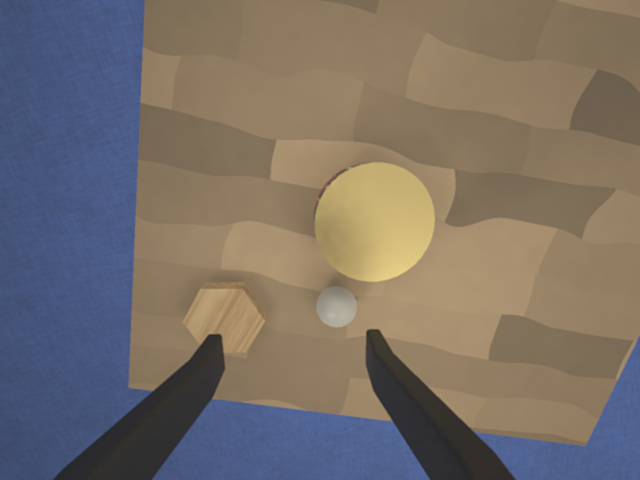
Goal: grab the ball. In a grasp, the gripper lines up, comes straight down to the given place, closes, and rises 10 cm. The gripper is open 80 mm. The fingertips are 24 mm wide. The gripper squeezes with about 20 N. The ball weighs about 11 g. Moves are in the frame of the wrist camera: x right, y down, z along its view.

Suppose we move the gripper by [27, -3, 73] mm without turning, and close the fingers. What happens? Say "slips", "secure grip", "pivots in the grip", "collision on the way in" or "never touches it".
secure grip

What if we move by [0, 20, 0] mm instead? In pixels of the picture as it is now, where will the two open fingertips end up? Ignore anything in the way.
[223, 387] and [365, 382]

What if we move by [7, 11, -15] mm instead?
[228, 385] and [384, 379]
